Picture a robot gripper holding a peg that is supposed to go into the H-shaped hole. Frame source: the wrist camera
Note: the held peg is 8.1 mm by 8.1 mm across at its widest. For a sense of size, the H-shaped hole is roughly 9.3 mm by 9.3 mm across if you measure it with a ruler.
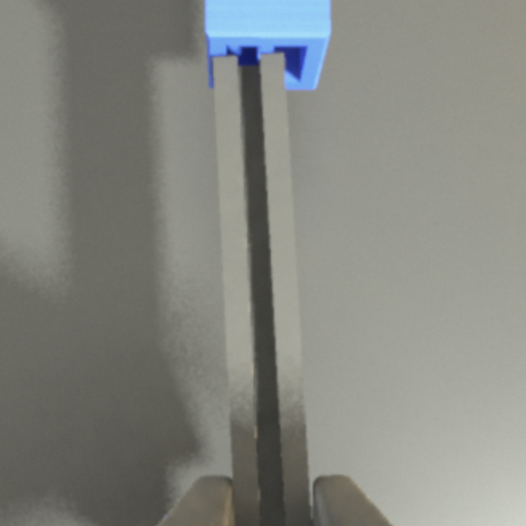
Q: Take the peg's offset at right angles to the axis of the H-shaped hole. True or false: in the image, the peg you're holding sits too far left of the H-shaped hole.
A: True

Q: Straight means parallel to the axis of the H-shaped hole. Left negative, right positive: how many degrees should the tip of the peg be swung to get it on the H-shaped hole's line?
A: 2°

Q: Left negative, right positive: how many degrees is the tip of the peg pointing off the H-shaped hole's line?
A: -2°

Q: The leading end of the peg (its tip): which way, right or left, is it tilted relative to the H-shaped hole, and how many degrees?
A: Left, 2°
